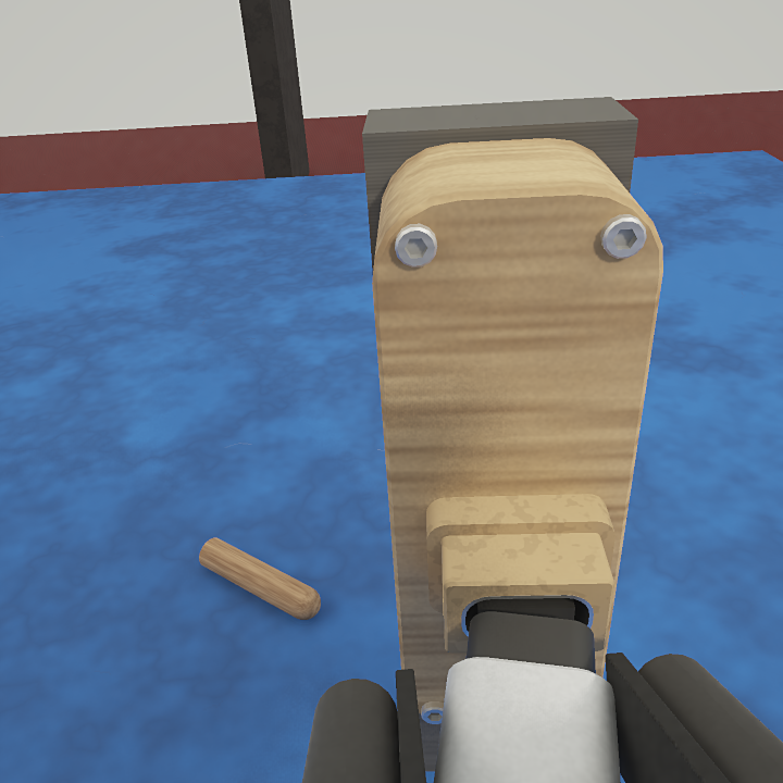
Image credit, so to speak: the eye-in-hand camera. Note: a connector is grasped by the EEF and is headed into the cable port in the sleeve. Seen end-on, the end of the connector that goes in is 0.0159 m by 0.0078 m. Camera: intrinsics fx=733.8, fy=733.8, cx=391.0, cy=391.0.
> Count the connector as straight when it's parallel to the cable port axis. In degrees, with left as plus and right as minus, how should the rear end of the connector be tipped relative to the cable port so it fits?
-9°
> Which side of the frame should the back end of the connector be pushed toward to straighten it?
Right
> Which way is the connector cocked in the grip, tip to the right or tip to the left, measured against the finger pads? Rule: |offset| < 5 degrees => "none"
Right
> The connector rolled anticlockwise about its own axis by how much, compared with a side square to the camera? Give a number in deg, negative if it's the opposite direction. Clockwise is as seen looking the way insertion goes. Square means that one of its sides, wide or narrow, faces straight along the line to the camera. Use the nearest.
-2
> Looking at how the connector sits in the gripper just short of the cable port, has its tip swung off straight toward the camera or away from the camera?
Its tip has swung 2° toward the camera.
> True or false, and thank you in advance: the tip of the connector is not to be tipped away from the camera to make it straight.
False
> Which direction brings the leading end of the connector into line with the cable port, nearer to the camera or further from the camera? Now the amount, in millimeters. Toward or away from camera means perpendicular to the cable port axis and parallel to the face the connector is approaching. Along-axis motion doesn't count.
1.0 mm nearer
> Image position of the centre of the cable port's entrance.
[526, 619]
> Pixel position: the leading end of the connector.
[530, 633]
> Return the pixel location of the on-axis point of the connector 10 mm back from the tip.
[528, 703]
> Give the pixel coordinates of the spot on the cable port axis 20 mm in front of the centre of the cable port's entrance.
[550, 765]
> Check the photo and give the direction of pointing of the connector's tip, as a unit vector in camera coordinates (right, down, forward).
[0.18, -0.58, 0.79]
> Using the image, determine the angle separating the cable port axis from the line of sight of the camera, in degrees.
50
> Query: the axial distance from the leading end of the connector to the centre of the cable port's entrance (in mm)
1.4
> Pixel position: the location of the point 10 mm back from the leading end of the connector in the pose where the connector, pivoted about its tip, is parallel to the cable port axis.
[541, 700]
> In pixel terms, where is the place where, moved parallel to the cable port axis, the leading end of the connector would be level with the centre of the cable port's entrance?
[529, 624]
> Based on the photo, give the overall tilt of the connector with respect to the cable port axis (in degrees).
10
